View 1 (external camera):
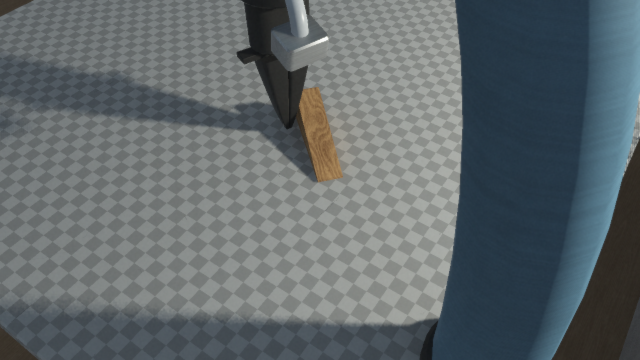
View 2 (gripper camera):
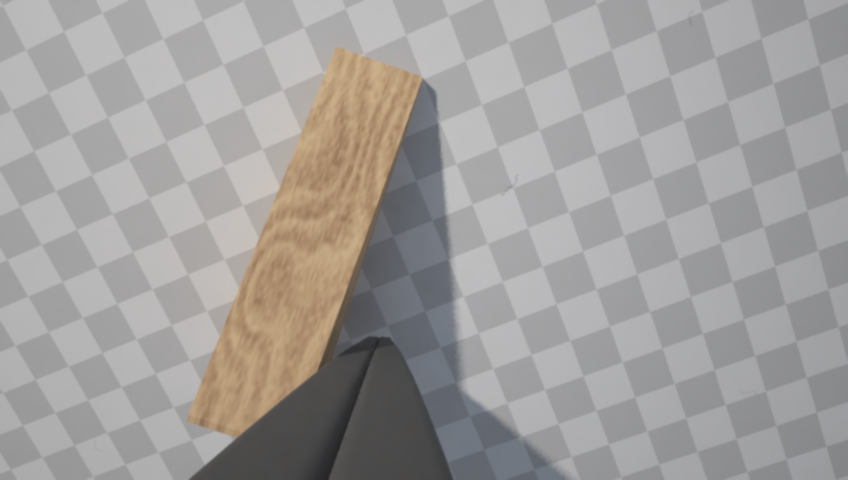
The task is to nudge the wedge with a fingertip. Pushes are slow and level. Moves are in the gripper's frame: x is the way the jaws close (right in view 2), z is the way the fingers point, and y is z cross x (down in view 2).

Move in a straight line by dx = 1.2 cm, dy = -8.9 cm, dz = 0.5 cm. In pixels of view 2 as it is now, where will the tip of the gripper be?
[426, 40]

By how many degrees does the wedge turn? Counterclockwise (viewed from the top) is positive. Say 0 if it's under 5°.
0

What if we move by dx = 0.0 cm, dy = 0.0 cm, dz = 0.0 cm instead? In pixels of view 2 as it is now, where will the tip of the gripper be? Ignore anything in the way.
[379, 346]

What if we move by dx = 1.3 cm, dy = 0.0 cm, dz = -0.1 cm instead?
[422, 347]
